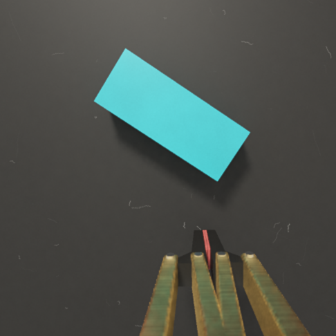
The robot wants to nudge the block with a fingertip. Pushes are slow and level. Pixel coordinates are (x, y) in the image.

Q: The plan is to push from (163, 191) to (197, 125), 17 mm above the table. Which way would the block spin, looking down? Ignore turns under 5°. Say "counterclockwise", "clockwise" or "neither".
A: counterclockwise
